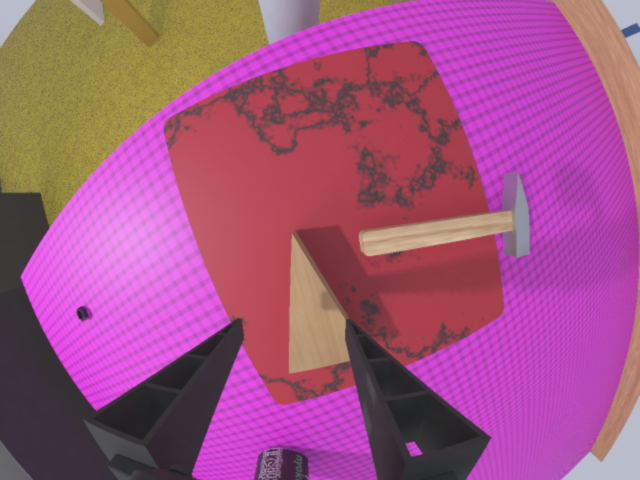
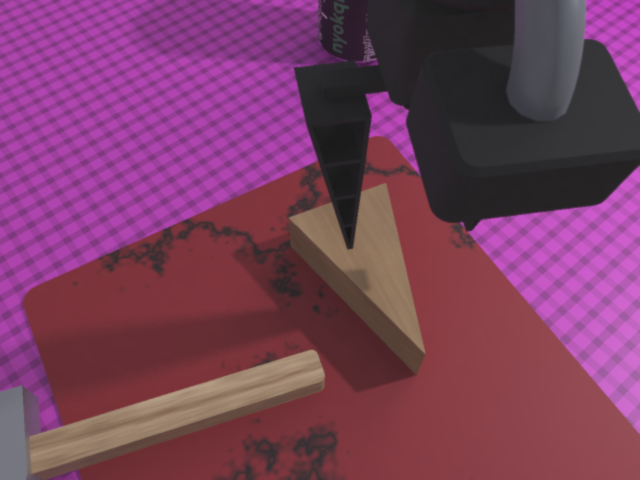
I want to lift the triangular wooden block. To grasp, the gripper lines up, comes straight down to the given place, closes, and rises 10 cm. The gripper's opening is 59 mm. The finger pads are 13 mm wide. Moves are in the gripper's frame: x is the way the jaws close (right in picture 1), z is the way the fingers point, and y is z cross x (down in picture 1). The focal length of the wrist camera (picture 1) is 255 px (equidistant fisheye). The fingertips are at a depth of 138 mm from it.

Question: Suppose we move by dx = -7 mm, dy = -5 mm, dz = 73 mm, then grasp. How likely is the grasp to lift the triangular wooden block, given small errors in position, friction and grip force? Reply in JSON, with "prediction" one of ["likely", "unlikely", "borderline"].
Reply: {"prediction": "unlikely"}

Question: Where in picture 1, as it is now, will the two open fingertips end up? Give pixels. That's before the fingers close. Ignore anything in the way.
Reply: [255, 284] and [325, 285]

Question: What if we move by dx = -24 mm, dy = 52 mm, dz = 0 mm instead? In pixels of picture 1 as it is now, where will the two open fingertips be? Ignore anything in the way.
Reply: [218, 391] and [305, 397]
